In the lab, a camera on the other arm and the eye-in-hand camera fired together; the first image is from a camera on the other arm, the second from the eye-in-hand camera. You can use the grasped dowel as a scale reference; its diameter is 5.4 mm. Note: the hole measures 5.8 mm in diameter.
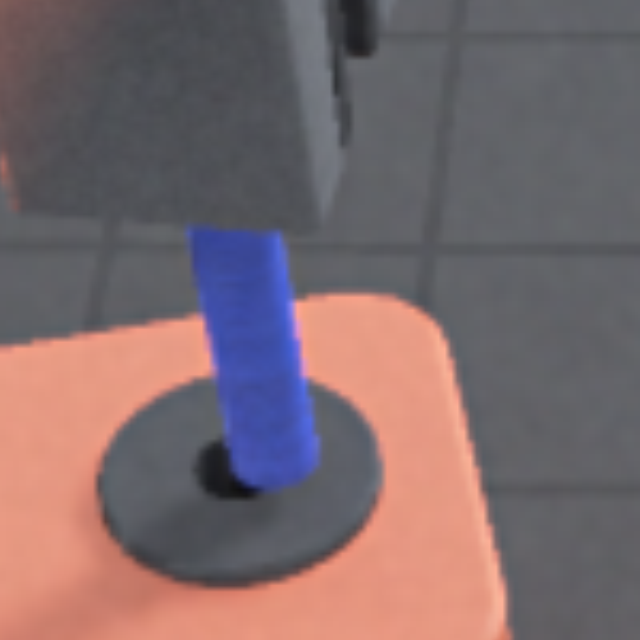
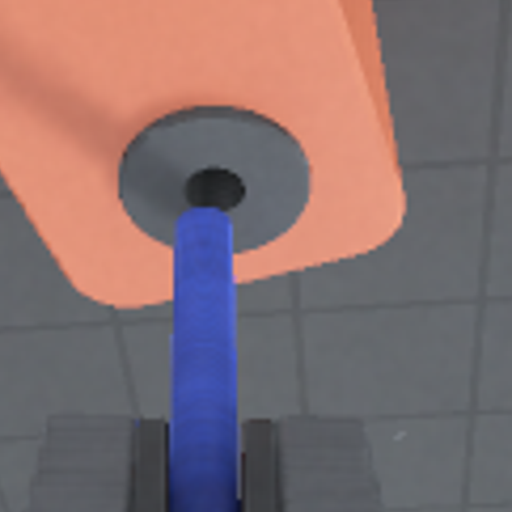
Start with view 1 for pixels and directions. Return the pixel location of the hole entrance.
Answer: x=238, y=466

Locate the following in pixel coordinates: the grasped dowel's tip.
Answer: x=275, y=461

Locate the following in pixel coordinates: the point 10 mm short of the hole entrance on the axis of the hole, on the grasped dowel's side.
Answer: x=219, y=349

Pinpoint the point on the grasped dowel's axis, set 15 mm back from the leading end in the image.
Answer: x=241, y=277

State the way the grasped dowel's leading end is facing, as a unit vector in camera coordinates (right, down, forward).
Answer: [0.10, 0.60, 0.80]

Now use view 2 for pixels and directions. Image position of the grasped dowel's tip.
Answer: x=203, y=226

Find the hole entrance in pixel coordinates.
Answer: x=214, y=190

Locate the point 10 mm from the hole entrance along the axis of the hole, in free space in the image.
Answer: x=214, y=267

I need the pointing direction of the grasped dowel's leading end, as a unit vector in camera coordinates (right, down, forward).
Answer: [-0.01, -0.66, 0.75]

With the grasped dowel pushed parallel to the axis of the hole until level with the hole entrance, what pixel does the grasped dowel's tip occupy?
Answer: x=203, y=212

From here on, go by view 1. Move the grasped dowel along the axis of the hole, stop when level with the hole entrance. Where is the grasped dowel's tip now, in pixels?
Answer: x=279, y=481

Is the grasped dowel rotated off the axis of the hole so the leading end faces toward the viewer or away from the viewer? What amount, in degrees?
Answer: toward, 1.1°

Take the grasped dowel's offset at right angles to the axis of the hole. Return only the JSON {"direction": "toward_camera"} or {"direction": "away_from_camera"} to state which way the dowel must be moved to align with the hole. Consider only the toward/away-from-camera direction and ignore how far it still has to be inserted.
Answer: {"direction": "away_from_camera"}

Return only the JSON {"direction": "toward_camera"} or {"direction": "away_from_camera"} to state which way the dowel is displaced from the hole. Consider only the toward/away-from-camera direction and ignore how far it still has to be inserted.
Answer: {"direction": "toward_camera"}
